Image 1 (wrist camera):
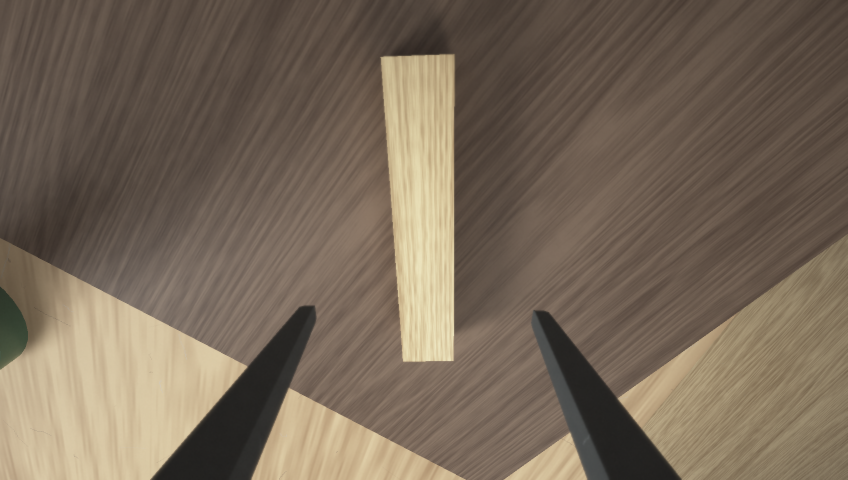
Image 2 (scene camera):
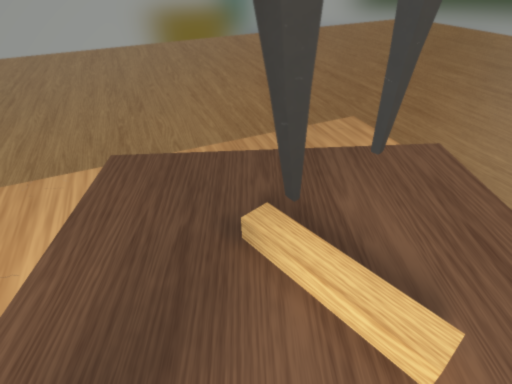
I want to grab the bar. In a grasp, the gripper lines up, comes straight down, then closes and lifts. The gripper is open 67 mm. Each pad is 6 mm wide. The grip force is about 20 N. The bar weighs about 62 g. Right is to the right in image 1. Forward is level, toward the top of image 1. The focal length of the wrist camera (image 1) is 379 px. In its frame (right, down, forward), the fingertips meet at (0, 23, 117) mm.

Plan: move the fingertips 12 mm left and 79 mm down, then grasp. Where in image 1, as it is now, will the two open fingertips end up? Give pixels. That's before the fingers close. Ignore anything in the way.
(334, 215) and (468, 217)

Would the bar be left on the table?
No.
